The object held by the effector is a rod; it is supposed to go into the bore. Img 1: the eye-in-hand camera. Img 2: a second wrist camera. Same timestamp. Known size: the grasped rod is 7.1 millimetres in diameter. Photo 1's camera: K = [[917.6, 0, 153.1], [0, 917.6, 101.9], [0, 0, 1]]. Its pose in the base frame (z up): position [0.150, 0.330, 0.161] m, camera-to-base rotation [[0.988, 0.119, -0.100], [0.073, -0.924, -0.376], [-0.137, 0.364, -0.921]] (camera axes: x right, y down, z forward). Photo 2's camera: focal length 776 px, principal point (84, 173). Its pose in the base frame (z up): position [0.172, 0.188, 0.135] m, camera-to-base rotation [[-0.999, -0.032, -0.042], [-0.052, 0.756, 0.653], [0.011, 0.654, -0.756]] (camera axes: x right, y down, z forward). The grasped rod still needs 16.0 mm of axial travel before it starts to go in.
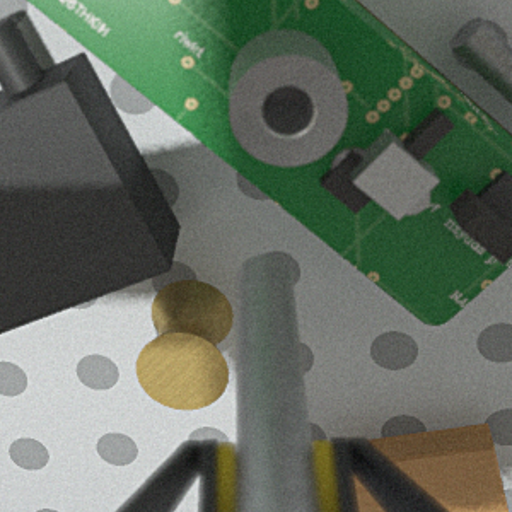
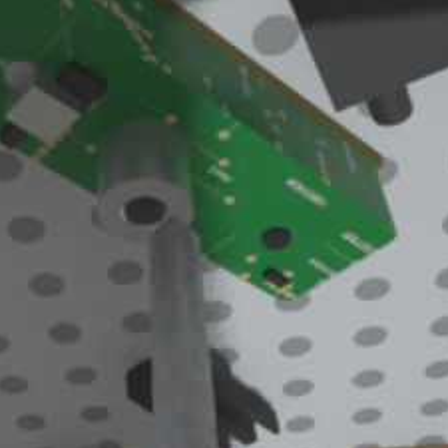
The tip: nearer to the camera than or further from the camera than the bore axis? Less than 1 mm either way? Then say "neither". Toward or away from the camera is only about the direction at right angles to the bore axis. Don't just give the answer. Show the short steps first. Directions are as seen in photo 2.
Photo 2: tip at (172, 219), bore at (145, 212)
Photo 1: tip at (263, 263), bore at (288, 111)
Let g be the gap along the axis, d the offset away from photo 2's camera, and s the offset to the right in photo 2
s ≈ 4.3 mm
In photo 2 it looks 1.0 mm out along the axis: 0.74 g + 0.68 d - 0.01 s = 1.0
In photo 1 it looks 19.4 mm out along the axis: 0.32 g - 0.94 d - 0.13 s = 19.4
Solving: g = 15.9 mm, d = -15.8 mm
Final answer: nearer
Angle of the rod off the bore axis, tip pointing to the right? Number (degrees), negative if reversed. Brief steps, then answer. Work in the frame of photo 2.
Tip at (172, 219)
30 mm back along its center line: (183, 408)
If it were straight, that would be at (183, 408)
The difference has a component of 0.0 px to the left
At about 8.53 px/mm, that's 0.0 / 8.53 = 0.0 mm
Its back end leans asin(0.0 / 30) = 0° that way
Final answer: 0
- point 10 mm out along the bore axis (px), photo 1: (291, 135)
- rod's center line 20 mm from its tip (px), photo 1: (268, 348)
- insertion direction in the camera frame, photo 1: [0.09, -0.31, 0.95]
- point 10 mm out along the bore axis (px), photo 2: (146, 257)
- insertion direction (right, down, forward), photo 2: [0.04, -0.70, 0.71]
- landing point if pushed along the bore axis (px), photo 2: (168, 145)
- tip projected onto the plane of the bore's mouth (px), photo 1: (260, 213)
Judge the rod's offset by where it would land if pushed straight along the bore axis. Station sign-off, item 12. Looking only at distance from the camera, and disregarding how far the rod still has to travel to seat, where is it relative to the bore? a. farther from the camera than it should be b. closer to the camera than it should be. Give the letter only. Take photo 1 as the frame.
a
